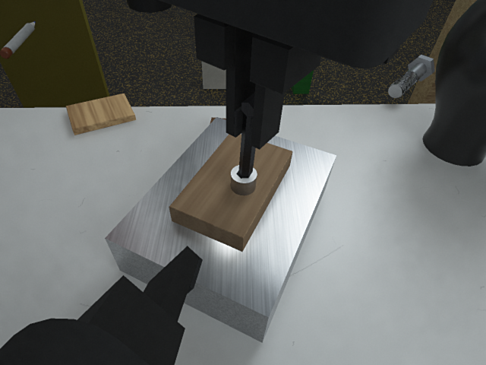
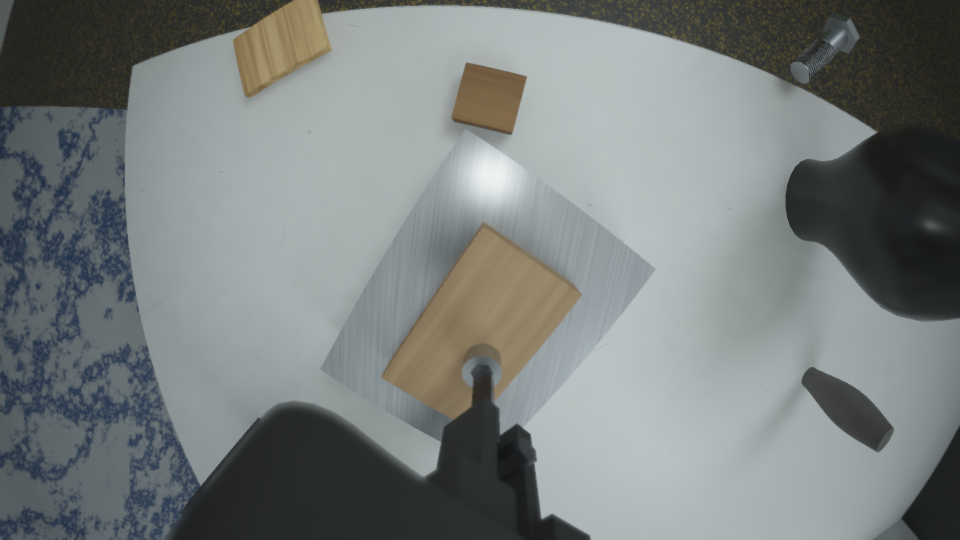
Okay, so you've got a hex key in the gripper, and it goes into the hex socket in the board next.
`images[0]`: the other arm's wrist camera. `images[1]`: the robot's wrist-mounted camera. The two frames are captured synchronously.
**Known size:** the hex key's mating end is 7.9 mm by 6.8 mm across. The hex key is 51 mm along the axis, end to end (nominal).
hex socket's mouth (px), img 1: (243, 173)
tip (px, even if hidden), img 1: (245, 171)
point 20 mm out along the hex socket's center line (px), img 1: (245, 146)
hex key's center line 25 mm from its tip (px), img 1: (248, 139)
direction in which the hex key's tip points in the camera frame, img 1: [-0.06, 0.62, 0.78]
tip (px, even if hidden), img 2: (483, 377)
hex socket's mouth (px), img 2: (481, 373)
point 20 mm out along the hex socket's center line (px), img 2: (480, 404)
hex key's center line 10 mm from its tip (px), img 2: (483, 394)
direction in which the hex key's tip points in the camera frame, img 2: [0.02, -0.34, 0.94]
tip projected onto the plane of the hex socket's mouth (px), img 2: (483, 374)
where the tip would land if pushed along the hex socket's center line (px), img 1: (245, 174)

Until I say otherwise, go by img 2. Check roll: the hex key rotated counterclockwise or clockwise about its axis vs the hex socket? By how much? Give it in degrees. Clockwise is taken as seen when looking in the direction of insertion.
11.3° clockwise

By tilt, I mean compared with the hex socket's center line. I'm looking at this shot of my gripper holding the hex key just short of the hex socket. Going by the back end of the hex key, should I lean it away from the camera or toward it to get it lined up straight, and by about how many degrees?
Toward the camera, 5.2°

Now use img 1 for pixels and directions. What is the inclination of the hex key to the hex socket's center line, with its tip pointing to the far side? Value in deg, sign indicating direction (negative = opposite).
5.0

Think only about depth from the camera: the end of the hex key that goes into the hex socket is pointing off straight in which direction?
Away from the camera
